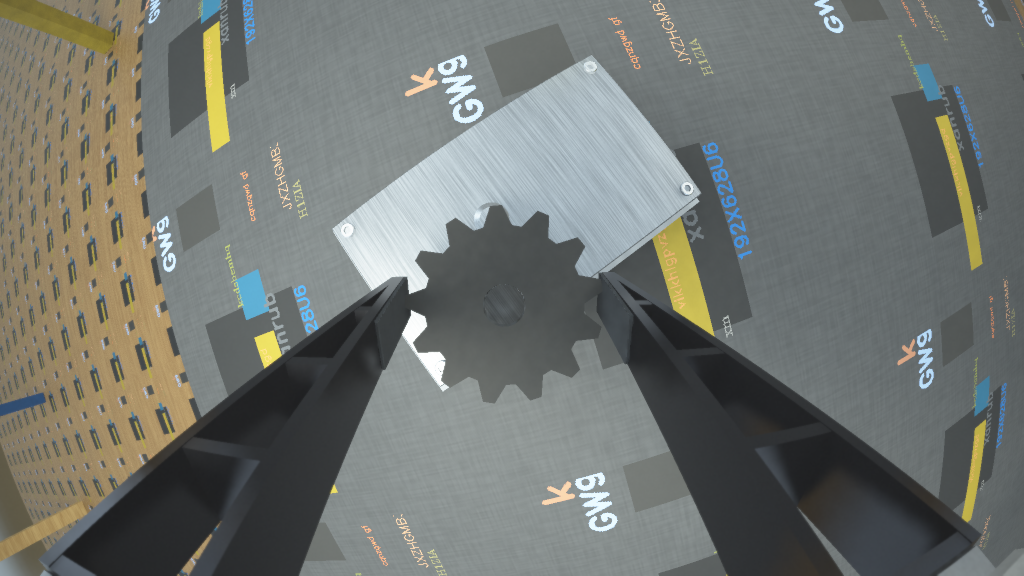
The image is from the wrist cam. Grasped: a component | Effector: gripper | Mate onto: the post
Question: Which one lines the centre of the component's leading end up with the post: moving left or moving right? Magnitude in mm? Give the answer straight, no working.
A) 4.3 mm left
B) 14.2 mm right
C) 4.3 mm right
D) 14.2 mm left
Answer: A
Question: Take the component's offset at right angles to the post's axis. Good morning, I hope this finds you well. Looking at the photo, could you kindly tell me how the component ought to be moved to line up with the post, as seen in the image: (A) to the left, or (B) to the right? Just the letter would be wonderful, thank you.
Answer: A
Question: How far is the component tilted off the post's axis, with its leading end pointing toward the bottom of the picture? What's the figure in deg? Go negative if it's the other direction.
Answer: -2
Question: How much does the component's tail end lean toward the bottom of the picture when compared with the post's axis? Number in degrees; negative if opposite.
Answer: 2
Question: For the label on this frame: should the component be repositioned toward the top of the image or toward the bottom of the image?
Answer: Top
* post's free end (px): (491, 218)
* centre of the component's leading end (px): (504, 304)
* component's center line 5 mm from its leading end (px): (504, 305)
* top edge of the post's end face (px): (491, 206)
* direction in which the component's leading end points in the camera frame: [-0.01, 0.00, 1.00]
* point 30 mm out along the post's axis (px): (488, 196)
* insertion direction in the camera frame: [-0.02, 0.03, 1.00]
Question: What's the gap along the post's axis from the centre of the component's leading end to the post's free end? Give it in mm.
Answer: Unclear from nearly end-on: probably 3 to 18 mm. A look from the side would help.
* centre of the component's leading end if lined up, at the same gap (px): (490, 214)
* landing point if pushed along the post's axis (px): (504, 304)
